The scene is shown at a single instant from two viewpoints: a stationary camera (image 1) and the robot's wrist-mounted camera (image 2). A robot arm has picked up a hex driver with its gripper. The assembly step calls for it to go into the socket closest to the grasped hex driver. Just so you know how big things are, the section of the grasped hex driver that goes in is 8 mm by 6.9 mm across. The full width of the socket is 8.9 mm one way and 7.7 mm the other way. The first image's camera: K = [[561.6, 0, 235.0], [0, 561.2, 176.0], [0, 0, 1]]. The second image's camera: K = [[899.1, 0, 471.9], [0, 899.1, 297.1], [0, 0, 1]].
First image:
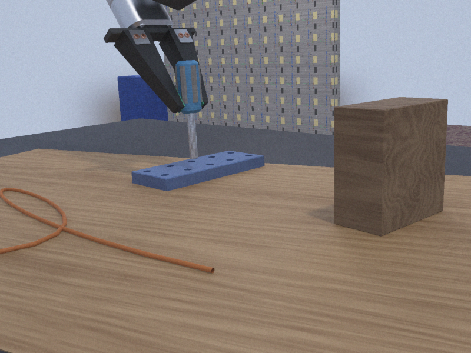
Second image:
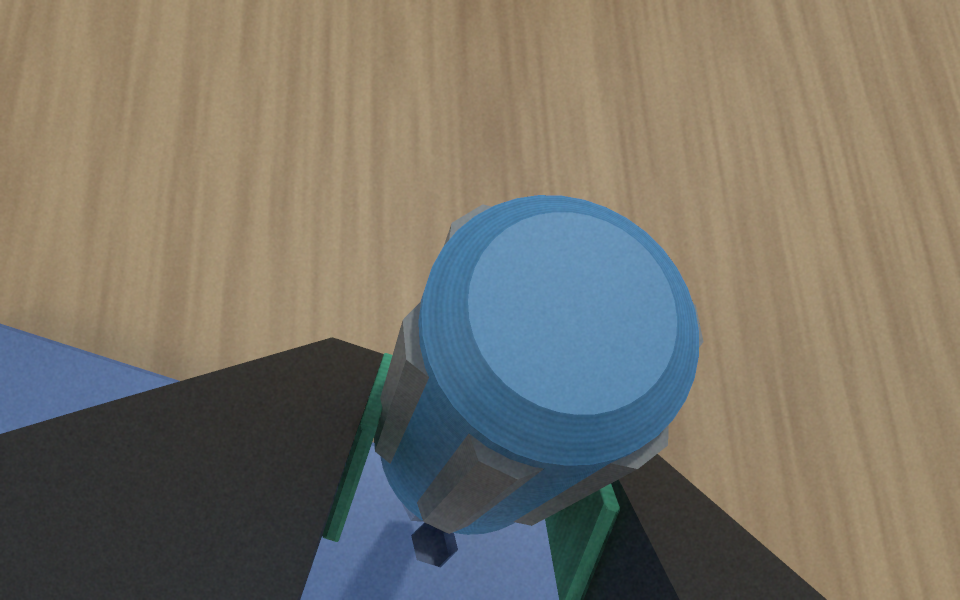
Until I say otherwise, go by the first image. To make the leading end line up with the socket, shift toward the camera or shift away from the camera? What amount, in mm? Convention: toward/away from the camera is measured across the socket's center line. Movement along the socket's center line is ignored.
0 mm

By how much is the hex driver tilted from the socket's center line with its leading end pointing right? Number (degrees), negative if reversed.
+1

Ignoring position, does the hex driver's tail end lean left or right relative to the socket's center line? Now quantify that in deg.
Left, 1°

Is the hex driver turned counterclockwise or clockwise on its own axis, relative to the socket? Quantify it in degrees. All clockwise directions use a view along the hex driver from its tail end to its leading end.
Counterclockwise, 15°

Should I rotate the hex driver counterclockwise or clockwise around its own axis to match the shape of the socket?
Clockwise

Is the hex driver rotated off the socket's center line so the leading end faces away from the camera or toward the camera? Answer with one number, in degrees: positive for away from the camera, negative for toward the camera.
-2

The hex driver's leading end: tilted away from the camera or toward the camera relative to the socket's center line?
Toward
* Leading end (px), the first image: (194, 158)
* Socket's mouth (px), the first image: (188, 169)
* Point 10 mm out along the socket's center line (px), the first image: (187, 159)
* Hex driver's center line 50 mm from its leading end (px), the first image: (190, 107)
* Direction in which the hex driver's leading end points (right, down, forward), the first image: [0.06, 0.98, 0.18]
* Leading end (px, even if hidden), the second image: (422, 501)
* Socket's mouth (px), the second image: (434, 542)
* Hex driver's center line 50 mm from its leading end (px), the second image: (471, 439)
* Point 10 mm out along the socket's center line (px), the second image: (443, 534)
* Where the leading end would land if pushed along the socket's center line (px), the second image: (414, 512)
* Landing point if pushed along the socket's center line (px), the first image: (194, 169)

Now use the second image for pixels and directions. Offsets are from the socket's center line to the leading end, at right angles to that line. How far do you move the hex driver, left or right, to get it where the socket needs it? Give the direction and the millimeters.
4 mm right

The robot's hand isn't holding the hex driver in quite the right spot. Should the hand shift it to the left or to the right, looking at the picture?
It should shift it to the right.
